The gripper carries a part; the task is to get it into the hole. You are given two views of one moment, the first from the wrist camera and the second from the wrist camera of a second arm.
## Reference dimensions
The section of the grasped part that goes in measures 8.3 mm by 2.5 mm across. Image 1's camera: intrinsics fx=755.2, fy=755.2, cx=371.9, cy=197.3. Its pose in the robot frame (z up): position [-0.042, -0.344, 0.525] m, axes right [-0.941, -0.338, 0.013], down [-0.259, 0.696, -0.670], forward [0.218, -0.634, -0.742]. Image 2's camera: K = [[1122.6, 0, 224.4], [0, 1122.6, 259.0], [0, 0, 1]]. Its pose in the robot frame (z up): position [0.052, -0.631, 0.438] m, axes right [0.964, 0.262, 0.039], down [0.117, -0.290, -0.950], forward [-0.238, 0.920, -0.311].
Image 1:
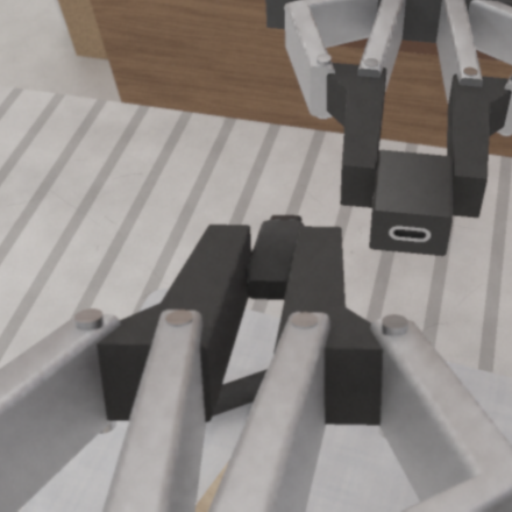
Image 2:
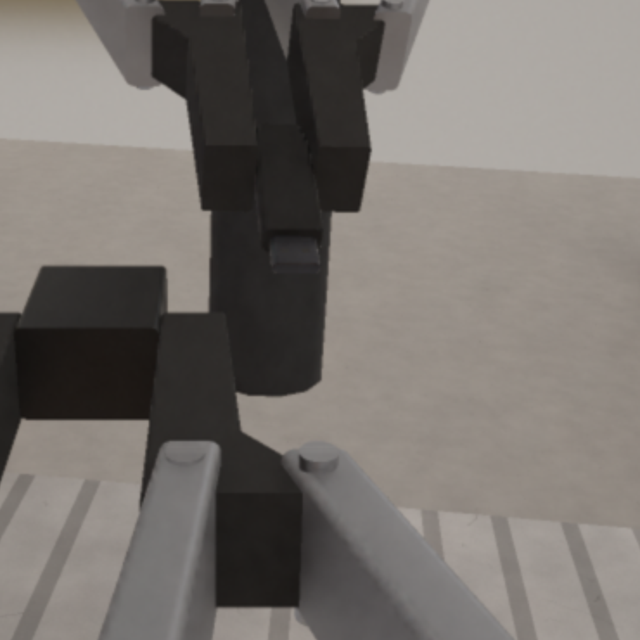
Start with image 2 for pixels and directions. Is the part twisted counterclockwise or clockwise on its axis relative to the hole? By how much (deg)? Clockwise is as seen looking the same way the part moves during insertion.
3° counterclockwise

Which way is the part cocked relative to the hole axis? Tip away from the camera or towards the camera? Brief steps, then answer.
Tip at (296, 269)
30 mm back along its center line: (280, 157)
If it were straight, that would be at (287, 210)
The difference has a component of 56.3 px towards the camera
At about 5.03 px/mm, that's 56.3 / 5.03 = 11.2 mm
Its rear end leans asin(11.2 / 30) = 22° that way, so its tip points away from the camera
=> away

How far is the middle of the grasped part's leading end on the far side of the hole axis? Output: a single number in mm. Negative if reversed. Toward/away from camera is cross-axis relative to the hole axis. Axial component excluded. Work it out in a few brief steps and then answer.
Image 2: tip at (296, 269), hole at (104, 307)
Image 1: tip at (286, 218), hole at (409, 233)
Let g be the gap along the axis, d the offset away from image 2's camera, and s the offset to the right in image 2
s ≈ 31.7 mm
In image 2 it looks 13.6 mm out along the axis: 0.42 g - 0.89 d + 0.18 s = 13.6
In image 1 it looks -2.0 mm out along the axis: 0.73 g + 0.68 d = -2.0
Solving: g = 3.8 mm, d = -7.1 mm
=> -7.1

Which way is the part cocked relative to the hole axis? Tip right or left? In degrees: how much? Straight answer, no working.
4° right
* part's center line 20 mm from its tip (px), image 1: (277, 253)
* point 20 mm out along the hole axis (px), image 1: (406, 293)
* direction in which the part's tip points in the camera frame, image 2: [0.05, 0.69, -0.72]
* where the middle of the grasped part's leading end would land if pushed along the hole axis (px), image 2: (297, 278)
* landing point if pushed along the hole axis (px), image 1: (288, 208)

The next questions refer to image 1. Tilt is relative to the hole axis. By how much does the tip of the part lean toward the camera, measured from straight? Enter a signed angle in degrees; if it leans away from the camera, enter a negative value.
-22°
